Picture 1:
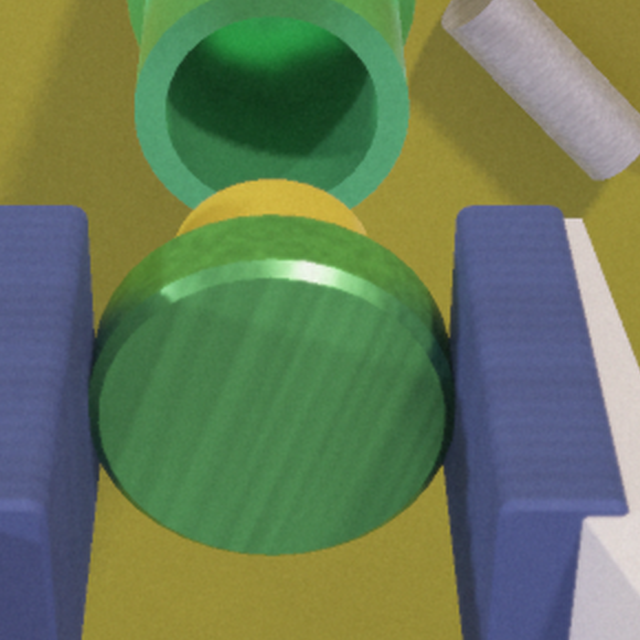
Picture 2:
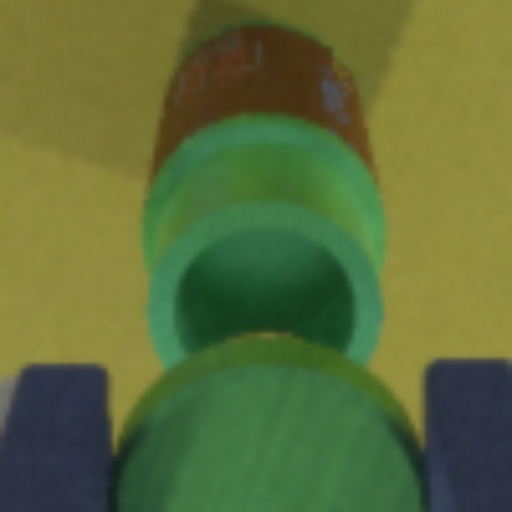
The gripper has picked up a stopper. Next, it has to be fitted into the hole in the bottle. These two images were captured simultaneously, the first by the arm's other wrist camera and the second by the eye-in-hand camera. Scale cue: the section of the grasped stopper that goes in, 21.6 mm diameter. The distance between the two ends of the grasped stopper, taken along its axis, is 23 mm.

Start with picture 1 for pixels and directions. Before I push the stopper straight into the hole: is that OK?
Yes. It's lined up and straight, so push it straight in.
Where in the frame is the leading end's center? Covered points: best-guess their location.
(271, 268)
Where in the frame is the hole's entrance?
(271, 114)
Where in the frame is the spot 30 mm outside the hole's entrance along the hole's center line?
(272, 273)
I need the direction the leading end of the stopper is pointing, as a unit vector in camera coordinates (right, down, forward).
[0.00, -0.58, 0.81]
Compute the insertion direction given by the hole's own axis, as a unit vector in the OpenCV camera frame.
[0.00, -0.58, 0.81]
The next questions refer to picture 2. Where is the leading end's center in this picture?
(266, 415)
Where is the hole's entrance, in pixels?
(265, 313)
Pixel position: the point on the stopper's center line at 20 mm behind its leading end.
(268, 502)
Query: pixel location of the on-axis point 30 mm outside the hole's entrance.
(266, 417)
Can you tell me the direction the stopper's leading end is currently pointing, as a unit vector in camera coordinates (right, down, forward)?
[-0.05, -0.21, 0.98]
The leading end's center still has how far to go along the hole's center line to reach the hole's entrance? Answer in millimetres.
29.3 mm
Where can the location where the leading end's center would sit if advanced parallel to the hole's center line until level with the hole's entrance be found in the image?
(265, 314)
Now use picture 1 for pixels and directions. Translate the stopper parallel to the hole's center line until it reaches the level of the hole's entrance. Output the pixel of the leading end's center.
(271, 113)
